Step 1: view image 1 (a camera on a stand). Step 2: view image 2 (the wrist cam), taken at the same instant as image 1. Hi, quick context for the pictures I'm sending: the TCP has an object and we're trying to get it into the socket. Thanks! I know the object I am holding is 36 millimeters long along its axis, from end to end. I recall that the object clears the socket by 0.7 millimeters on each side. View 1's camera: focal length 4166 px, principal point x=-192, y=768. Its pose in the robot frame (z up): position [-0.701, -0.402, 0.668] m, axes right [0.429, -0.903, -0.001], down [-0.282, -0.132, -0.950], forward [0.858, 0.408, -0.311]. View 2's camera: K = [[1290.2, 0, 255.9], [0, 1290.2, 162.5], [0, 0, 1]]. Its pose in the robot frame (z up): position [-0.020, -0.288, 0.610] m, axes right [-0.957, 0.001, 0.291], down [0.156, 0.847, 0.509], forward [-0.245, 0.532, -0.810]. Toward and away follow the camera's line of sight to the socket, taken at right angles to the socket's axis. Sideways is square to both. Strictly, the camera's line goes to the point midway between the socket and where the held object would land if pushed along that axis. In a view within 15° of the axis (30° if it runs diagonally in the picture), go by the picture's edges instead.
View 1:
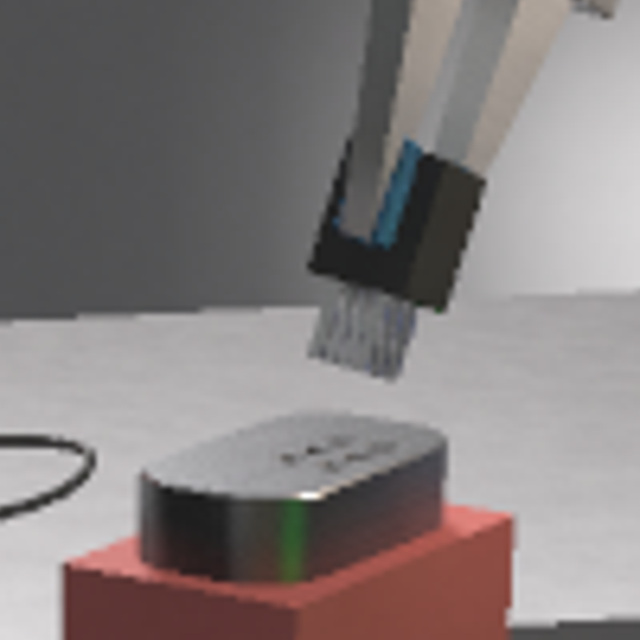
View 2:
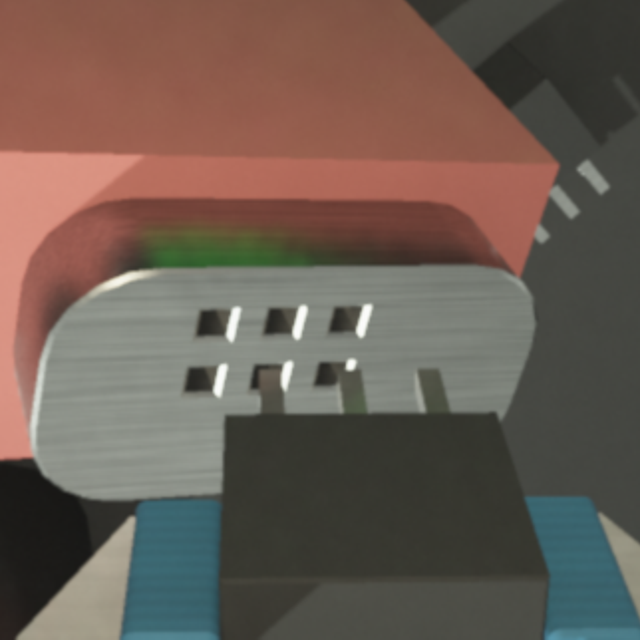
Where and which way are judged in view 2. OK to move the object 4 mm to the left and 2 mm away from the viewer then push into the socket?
Not yet. Tilt the object's tail end 11.3° to the right and 16.2° away from the viewer, pivoting on its tip. Turn it 10.4° clockwise, as seen from its tail end. Then make that move, and slide it straight in.

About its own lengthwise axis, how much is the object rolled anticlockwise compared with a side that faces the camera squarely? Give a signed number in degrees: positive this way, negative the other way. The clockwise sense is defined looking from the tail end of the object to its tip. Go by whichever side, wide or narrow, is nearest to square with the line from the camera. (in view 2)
-7.5
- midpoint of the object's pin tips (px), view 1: x=352, y=369
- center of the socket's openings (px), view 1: x=335, y=453
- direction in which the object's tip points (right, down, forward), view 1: [-0.29, 0.95, 0.13]
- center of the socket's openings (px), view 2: x=276, y=351
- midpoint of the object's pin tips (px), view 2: x=348, y=412
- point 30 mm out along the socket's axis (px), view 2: x=371, y=549
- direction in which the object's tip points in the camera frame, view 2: [0.00, -0.37, 0.93]
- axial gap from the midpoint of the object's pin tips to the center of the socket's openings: 15 mm
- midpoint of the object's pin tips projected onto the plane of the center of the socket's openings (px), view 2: x=302, y=324
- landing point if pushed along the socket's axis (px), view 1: x=348, y=459
